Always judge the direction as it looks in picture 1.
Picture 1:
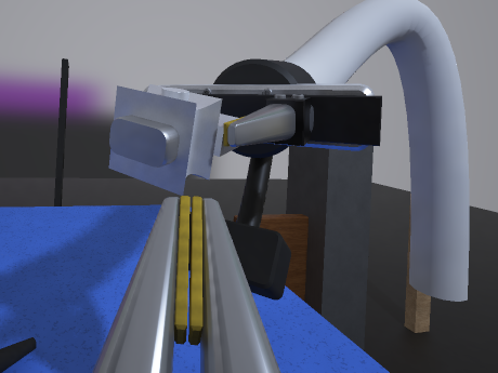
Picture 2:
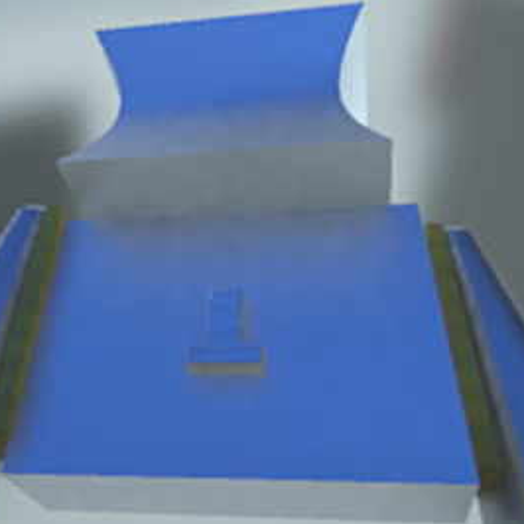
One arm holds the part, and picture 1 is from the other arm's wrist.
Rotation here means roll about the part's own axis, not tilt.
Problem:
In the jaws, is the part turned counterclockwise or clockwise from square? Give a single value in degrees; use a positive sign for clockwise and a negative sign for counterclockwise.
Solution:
10

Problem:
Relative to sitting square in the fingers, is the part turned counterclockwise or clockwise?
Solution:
clockwise
